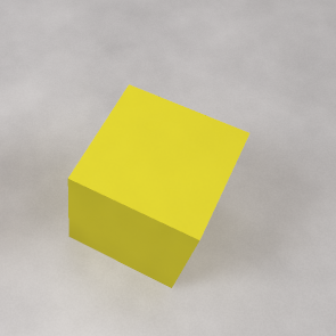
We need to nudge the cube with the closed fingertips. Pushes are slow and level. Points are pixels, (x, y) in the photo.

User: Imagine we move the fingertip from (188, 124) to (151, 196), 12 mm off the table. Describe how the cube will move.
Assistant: It slides along with almost no turn.
